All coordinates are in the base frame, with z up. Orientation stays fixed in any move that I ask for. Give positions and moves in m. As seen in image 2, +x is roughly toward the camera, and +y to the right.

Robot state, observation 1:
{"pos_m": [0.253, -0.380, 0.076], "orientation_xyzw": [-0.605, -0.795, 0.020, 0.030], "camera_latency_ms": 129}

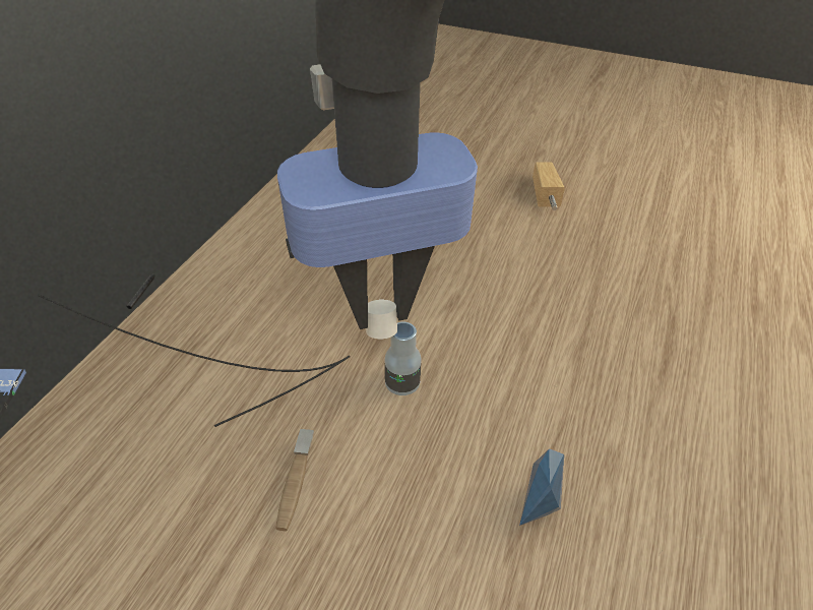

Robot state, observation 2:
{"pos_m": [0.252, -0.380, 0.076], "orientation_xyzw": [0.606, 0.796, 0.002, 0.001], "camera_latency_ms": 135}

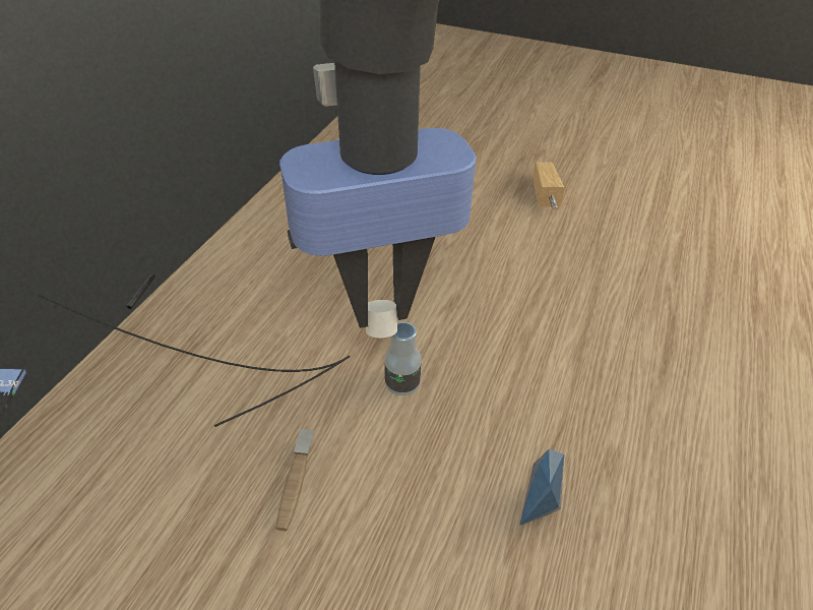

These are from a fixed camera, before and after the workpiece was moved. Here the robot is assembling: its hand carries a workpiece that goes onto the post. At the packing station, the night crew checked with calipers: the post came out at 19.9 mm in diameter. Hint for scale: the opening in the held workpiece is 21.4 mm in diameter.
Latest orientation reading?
[0.606, 0.796, 0.002, 0.001]

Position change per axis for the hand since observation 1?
[-0.001, 0.000, 0.000]

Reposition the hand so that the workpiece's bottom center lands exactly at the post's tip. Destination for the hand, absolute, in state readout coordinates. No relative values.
[0.247, -0.363, 0.072]

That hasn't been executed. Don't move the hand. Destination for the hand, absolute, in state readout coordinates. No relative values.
[0.252, -0.380, 0.076]
